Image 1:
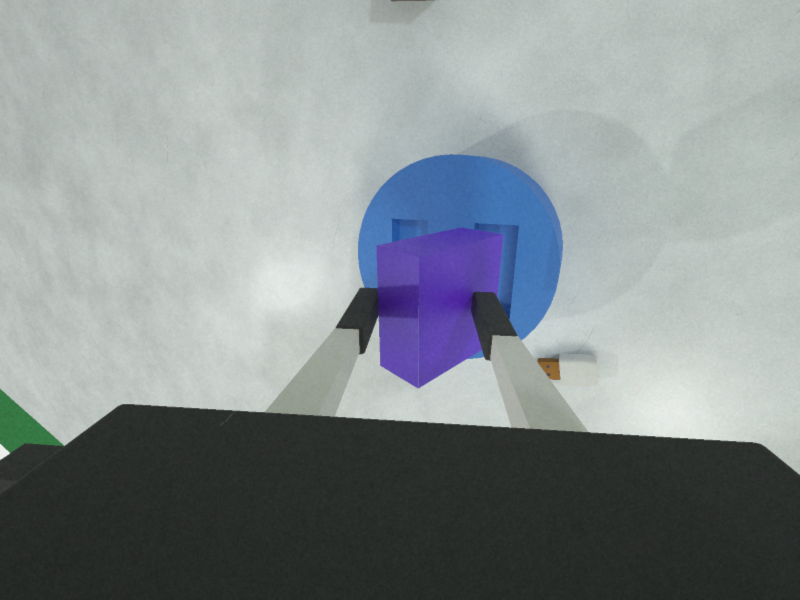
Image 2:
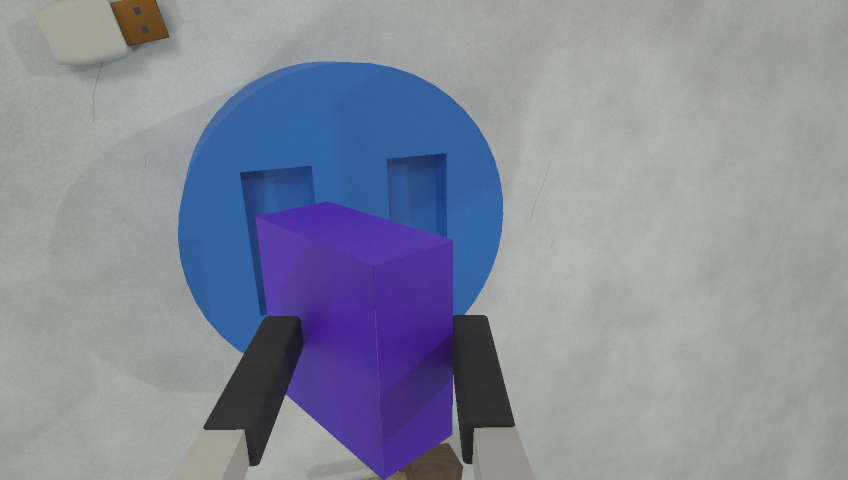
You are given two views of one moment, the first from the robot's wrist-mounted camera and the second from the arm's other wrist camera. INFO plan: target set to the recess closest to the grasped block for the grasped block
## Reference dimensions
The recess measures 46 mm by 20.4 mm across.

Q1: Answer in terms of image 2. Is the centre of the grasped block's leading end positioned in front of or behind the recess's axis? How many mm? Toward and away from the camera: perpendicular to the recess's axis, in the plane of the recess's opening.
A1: 2.7 mm behind
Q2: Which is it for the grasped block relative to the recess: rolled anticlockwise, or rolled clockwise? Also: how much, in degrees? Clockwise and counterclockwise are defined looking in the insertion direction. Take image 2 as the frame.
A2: 1 degree clockwise
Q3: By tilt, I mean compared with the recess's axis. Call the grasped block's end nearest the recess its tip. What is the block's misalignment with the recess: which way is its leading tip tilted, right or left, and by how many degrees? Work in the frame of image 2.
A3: Left, 21 degrees
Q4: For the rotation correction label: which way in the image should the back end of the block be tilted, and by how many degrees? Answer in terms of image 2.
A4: Left, 21°
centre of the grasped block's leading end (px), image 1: [477, 285]
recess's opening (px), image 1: [492, 272]
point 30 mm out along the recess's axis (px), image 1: [477, 290]
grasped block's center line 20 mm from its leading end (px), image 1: [445, 298]
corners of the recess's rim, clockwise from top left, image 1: [474, 223], [519, 225], [509, 319], [469, 312]
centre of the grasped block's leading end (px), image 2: [301, 294]
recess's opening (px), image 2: [285, 242]
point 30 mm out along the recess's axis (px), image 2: [299, 280]
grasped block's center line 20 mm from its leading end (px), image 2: [346, 320]
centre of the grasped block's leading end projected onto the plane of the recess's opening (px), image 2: [285, 251]
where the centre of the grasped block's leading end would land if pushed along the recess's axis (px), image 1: [493, 266]
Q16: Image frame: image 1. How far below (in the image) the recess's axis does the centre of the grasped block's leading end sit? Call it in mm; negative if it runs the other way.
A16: -2.8
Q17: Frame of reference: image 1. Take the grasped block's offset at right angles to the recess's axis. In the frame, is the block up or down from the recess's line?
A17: It's up from the line in the frame.
